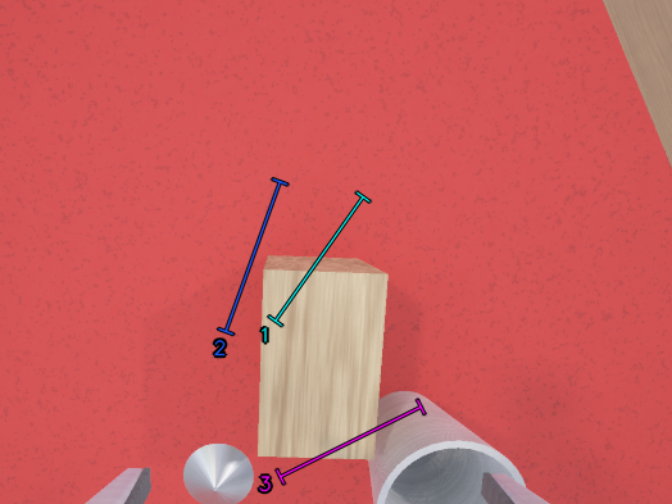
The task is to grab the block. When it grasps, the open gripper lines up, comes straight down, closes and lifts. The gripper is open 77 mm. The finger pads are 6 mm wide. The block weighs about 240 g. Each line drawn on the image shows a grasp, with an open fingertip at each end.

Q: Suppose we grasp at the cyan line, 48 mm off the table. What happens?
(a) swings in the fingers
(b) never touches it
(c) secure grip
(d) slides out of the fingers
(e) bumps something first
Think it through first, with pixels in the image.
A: Open fingertips: (275, 320) and (363, 197)
Way in: a finger hits the block at (278, 339).
Answer: e
